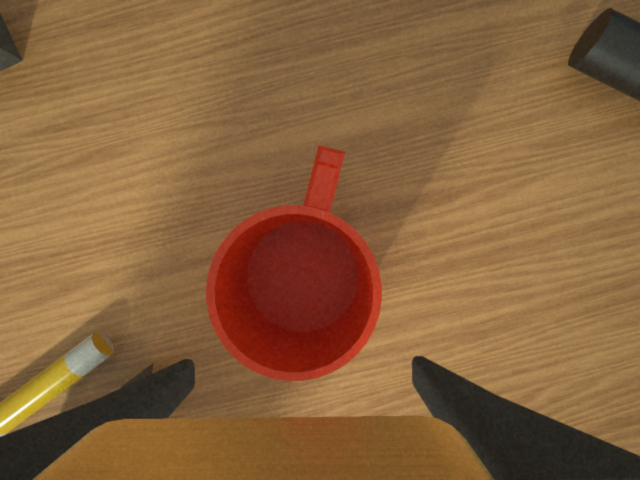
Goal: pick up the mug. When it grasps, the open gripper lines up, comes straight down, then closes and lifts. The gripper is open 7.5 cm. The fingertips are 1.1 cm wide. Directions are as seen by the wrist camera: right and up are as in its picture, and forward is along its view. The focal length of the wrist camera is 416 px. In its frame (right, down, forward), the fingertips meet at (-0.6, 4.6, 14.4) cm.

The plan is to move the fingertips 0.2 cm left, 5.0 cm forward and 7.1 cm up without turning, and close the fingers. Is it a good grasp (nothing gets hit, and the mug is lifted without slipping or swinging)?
Yes

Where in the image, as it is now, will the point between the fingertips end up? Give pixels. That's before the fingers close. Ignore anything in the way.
(302, 186)
